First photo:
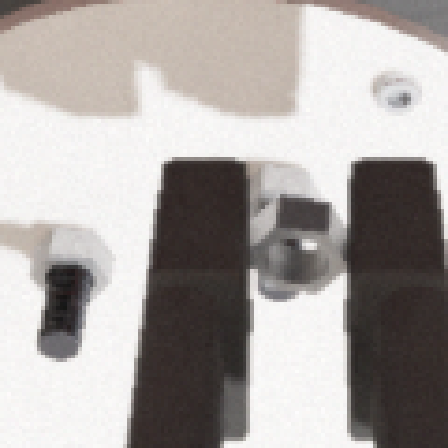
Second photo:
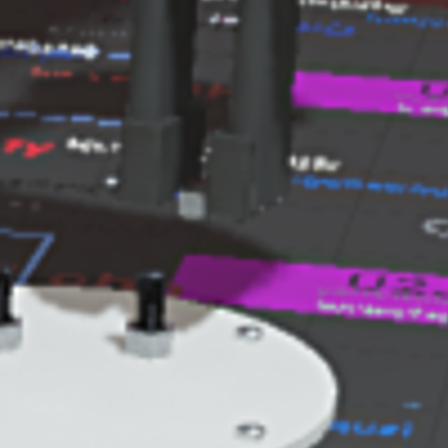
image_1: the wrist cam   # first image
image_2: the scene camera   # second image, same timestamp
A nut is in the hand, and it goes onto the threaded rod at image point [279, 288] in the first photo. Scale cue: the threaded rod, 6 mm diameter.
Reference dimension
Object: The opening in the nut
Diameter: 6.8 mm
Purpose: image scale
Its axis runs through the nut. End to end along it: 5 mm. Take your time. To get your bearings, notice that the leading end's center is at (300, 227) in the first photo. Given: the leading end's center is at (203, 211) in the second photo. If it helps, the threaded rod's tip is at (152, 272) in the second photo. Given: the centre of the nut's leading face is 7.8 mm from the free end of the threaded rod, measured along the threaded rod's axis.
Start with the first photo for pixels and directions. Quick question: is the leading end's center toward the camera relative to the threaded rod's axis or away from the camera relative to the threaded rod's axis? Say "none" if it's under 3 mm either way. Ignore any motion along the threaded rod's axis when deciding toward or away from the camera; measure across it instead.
toward

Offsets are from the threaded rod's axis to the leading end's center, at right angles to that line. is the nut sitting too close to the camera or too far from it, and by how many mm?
too close to the camera, 19 mm

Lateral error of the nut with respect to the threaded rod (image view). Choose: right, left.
Right

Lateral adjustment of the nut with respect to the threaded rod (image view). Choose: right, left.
Left

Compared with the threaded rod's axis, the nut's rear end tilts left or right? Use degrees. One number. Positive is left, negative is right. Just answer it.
+4
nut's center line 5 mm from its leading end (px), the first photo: (296, 261)
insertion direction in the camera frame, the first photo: [0.00, -0.66, 0.75]
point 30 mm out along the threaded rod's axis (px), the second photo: (158, 126)
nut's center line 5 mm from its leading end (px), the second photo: (202, 187)
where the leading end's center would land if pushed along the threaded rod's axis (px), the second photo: (201, 247)
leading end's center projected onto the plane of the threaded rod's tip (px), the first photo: (300, 176)

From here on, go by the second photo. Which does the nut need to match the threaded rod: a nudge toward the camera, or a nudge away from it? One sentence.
It needs a nudge toward the camera.
